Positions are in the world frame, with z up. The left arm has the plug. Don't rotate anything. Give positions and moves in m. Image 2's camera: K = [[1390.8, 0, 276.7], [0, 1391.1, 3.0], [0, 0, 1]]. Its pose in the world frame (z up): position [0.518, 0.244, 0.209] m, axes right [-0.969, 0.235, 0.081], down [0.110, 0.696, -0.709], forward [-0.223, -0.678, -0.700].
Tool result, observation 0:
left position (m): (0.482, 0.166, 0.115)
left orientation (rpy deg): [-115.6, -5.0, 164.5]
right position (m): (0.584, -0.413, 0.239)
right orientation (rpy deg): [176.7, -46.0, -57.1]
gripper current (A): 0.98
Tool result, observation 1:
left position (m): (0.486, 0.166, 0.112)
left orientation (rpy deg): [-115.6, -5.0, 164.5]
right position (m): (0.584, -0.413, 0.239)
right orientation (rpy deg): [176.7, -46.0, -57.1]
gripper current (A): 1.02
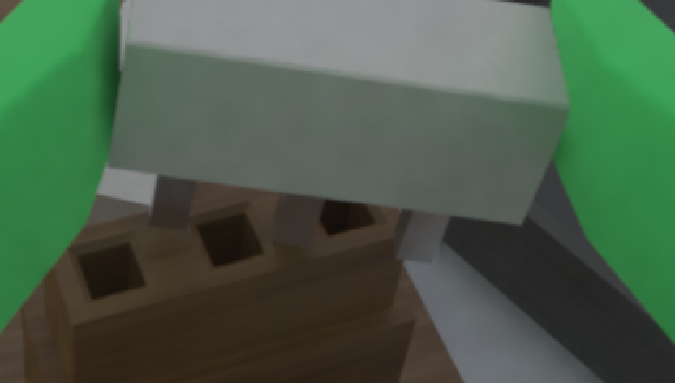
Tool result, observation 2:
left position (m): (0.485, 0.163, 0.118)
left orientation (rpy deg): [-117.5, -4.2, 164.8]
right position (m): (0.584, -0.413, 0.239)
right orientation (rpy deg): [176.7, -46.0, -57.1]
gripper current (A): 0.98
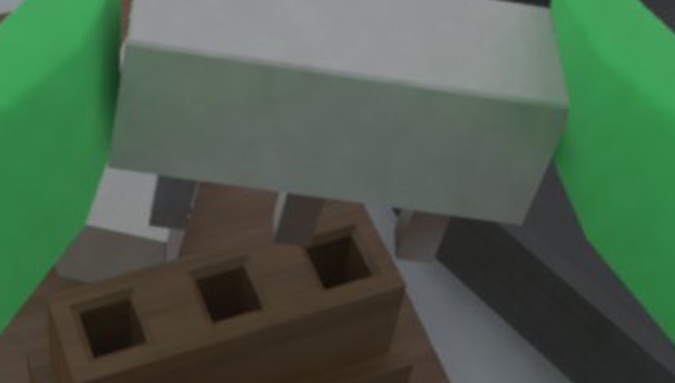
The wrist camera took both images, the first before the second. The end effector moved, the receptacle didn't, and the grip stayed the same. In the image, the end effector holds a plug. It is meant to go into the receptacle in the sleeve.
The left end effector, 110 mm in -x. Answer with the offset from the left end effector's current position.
(-0.110, 0.000, 0.000)
